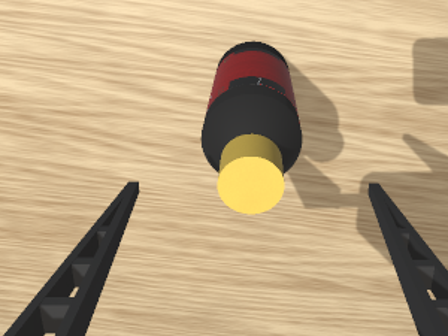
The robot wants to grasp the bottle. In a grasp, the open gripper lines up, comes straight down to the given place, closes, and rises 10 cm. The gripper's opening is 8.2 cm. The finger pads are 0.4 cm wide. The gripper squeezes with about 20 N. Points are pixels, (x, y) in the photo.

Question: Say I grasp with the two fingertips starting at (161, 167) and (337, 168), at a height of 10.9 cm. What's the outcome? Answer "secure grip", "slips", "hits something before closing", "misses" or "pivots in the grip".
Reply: secure grip
